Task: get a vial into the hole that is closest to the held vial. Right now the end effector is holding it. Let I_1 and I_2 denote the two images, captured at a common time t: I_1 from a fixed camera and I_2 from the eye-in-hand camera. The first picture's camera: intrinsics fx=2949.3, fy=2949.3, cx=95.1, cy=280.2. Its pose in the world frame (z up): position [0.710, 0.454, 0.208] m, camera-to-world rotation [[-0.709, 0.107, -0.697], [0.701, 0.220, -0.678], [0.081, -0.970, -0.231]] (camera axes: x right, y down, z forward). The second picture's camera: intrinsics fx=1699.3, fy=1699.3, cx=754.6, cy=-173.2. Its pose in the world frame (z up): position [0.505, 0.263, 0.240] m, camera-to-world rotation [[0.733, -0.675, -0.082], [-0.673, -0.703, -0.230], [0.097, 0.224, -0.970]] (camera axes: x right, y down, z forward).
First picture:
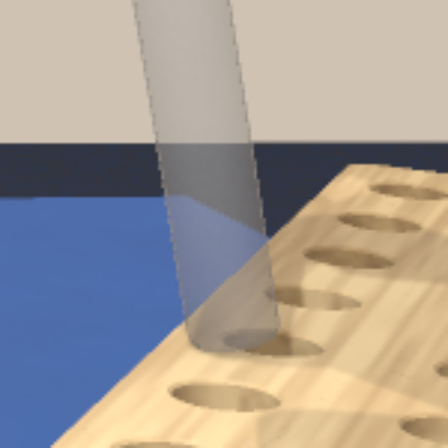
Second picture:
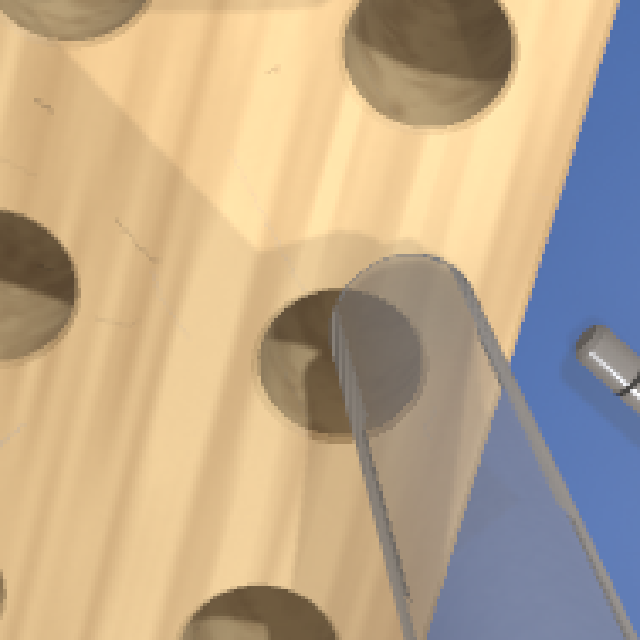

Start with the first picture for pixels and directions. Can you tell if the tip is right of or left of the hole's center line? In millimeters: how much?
5 mm left
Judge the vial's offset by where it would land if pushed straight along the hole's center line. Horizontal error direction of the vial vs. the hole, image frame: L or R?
L
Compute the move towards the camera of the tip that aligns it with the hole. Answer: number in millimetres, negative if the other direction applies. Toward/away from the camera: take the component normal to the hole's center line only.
-5
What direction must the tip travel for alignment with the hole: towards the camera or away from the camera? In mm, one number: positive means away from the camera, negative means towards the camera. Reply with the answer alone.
5
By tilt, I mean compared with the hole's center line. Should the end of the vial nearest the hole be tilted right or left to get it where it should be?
left
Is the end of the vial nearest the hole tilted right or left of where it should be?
right
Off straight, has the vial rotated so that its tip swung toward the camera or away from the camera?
Away from the camera
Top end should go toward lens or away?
away
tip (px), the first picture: [235, 337]
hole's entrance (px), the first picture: [272, 342]
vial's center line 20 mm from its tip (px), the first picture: [210, 181]
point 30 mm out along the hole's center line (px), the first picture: [296, 103]
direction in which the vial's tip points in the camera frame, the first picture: [0.16, 0.94, 0.31]
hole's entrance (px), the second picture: [339, 366]
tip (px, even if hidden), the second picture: [403, 319]
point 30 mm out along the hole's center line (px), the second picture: [271, 628]
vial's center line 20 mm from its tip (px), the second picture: [447, 442]
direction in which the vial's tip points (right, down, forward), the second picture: [-0.34, -0.14, 0.93]
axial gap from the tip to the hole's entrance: 1 mm
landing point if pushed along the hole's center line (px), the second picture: [405, 309]
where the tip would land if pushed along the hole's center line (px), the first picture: [234, 349]
